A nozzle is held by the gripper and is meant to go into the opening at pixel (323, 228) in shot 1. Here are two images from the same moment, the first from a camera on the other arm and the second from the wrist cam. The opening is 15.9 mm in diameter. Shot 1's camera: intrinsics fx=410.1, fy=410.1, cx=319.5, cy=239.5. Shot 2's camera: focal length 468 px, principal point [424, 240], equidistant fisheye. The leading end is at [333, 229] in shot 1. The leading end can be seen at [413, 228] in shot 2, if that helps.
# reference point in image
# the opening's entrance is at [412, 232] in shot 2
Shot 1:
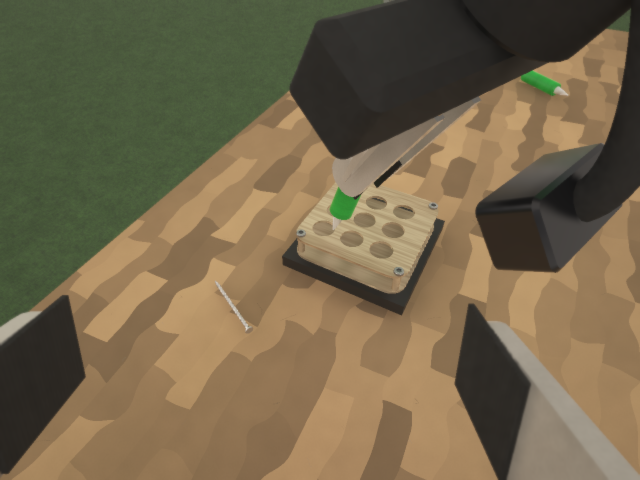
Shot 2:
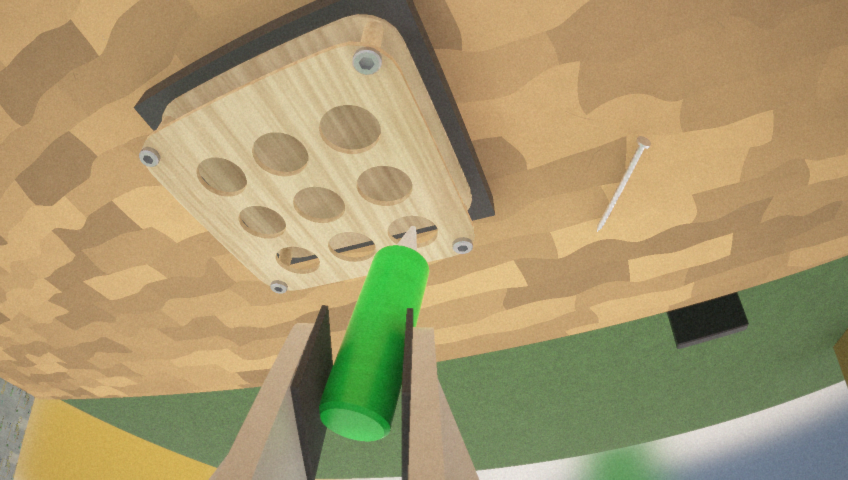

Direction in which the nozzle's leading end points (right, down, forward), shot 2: [0.17, -0.63, 0.76]
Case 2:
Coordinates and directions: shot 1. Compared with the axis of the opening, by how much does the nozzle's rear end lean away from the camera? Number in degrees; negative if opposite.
-1
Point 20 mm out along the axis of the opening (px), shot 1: [324, 206]
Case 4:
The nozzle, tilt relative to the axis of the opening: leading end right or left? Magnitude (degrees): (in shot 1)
15° left
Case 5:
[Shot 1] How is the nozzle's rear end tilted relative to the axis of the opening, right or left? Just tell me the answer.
Right
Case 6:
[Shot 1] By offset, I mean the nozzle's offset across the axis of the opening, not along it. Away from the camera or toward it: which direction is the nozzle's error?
Toward the camera.
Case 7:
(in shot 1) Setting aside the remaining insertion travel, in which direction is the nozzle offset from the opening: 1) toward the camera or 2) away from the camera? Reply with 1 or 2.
1
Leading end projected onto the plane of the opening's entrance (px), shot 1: [332, 236]
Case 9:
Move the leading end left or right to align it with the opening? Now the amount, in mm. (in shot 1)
6.5 mm left
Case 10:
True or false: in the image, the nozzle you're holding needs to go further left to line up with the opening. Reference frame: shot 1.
True
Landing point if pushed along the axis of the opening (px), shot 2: [413, 211]
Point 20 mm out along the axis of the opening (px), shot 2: [411, 286]
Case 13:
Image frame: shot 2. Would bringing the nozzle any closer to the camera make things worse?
Yes
